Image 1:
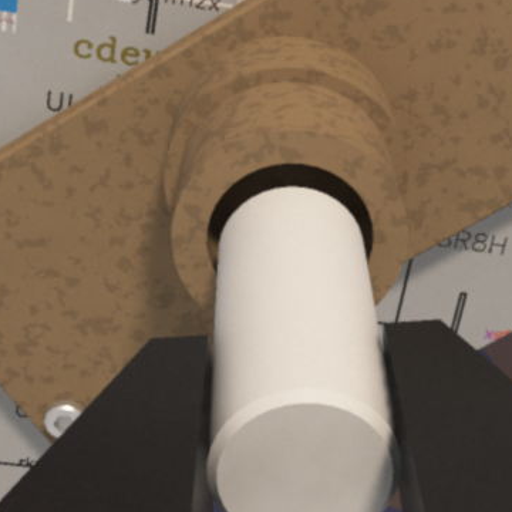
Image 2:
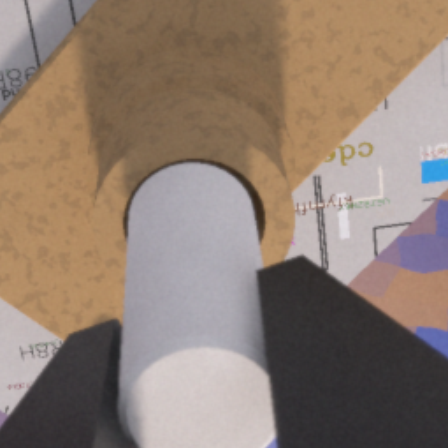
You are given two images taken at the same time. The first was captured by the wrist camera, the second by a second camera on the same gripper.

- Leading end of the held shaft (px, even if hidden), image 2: (191, 216)
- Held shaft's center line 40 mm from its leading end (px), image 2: (201, 386)
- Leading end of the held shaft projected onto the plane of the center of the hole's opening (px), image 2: (191, 216)
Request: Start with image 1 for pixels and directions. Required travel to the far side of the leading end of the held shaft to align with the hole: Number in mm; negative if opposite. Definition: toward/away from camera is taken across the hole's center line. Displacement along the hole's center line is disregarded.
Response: -1.3
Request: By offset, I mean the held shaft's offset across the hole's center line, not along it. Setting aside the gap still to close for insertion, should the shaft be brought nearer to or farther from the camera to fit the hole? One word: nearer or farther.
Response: nearer
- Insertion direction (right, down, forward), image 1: [-0.05, -0.40, 0.92]
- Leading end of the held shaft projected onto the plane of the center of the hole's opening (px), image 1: (291, 248)
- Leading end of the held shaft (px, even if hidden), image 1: (291, 249)
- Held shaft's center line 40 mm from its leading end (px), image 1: (303, 447)
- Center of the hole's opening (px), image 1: (290, 239)
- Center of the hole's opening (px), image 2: (194, 223)
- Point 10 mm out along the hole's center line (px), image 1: (292, 279)
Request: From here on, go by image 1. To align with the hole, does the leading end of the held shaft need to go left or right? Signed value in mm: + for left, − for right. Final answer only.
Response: 0.0
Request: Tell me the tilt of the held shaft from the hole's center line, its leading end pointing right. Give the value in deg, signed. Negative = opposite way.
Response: 0
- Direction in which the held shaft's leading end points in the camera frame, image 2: [-0.05, -0.40, 0.92]
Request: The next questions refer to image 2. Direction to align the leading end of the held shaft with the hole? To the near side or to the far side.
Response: Far side
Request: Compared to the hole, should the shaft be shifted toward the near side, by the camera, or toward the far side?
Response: Toward the far side, 1.2 mm.
